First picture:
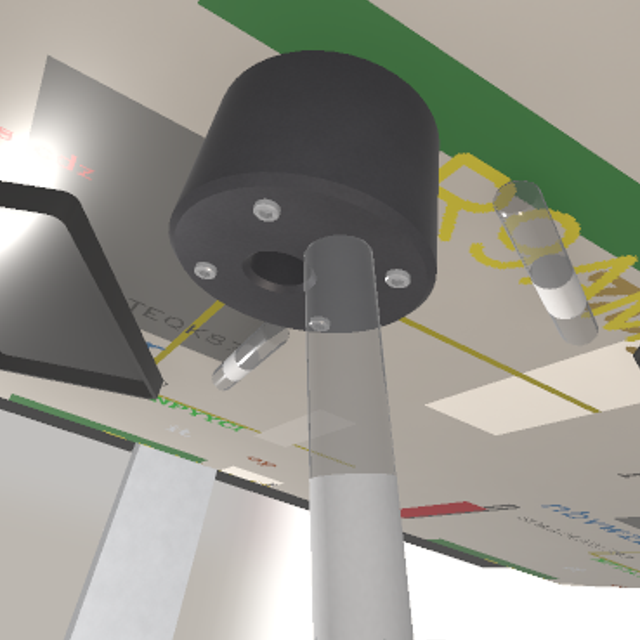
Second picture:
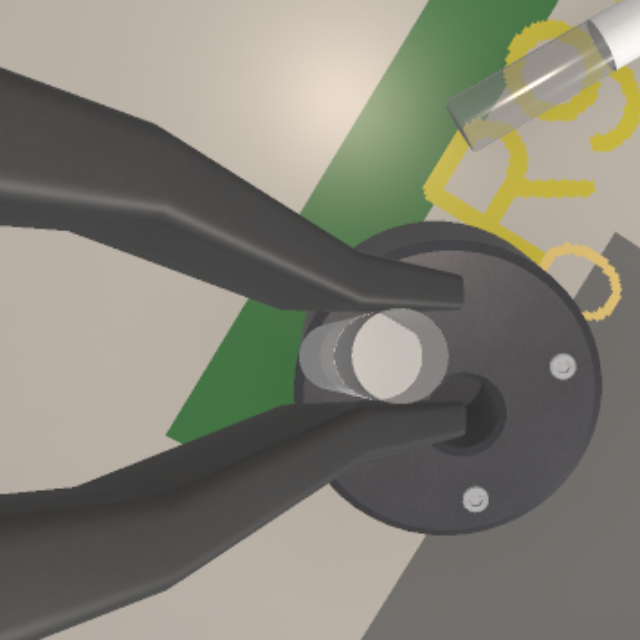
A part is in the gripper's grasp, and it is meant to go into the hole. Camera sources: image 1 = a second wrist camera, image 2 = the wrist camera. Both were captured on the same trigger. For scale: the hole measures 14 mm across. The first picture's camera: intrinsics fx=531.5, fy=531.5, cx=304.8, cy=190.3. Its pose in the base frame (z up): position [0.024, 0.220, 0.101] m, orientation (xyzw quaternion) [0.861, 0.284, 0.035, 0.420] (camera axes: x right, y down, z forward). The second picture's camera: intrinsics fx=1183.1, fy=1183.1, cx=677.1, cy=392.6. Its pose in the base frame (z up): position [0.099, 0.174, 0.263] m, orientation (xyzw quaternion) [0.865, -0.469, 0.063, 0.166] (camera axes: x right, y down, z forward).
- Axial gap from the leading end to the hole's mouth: 8.0 mm
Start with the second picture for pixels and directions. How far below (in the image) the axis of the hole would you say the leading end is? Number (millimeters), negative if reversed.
-14.3
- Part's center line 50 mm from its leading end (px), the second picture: [376, 356]
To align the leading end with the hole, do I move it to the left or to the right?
Right
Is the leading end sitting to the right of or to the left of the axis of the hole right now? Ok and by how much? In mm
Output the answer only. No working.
Left, 23.0 mm
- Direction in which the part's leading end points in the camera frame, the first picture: [-0.02, -0.83, 0.56]
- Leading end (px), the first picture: [337, 250]
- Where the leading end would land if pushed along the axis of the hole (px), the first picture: [343, 214]
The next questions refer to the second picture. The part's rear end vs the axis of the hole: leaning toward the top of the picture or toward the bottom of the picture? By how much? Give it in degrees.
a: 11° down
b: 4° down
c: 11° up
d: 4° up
c
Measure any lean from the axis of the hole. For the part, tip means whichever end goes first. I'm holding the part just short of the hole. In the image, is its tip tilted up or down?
Down
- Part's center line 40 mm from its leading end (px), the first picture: [355, 521]
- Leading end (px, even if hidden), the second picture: [333, 356]
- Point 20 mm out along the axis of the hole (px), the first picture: [257, 359]
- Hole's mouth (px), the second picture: [463, 414]
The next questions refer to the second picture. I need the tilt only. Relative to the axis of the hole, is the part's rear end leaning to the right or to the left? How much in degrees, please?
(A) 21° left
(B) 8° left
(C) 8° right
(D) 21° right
C
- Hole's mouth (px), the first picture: [279, 273]
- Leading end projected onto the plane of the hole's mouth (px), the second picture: [333, 348]
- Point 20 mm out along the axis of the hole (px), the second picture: [473, 442]
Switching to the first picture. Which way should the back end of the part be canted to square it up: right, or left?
It should be canted left.
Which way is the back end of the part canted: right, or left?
It's canted right.
